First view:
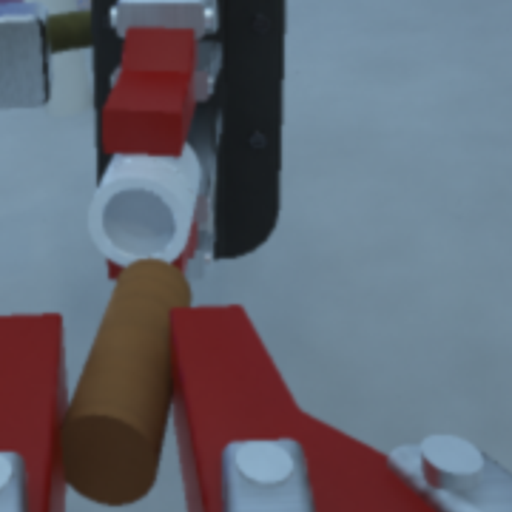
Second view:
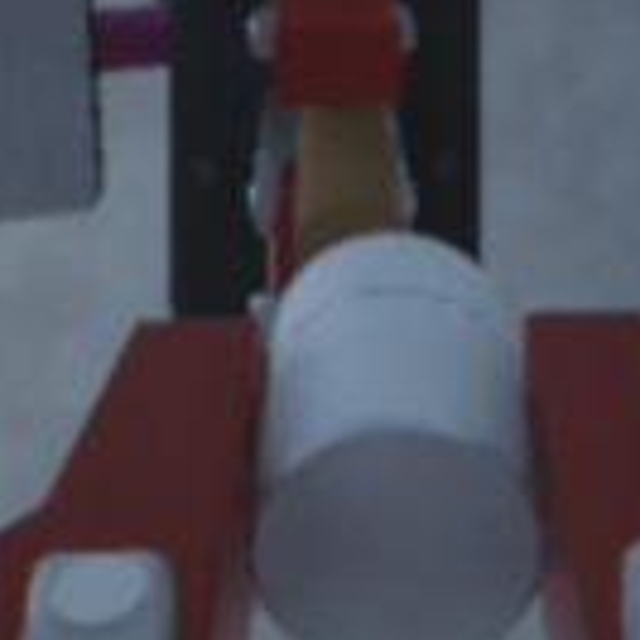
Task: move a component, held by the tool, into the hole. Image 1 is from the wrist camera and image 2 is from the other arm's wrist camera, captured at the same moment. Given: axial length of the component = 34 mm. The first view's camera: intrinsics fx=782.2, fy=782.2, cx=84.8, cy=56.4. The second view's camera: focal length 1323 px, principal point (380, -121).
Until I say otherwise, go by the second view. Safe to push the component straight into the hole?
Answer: No. Swing the component's tail end 2 degrees right, pivoting on its tip. Move the component 4.0 mm right and 7.1 mm closer to the camera. Then push it straight in.
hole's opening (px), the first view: (137, 224)
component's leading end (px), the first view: (153, 292)
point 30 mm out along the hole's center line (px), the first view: (104, 321)
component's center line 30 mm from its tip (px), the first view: (111, 437)
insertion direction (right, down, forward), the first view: [0.22, -0.27, 0.94]
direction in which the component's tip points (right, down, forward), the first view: [0.23, -0.23, 0.94]
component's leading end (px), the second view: (348, 252)
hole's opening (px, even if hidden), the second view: (391, 341)
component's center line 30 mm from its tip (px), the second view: (344, 133)
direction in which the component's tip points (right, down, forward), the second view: [0.04, 0.21, -0.98]
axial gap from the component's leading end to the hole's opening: 28.0 mm
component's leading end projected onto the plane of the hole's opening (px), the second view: (341, 420)
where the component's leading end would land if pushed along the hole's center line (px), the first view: (175, 205)
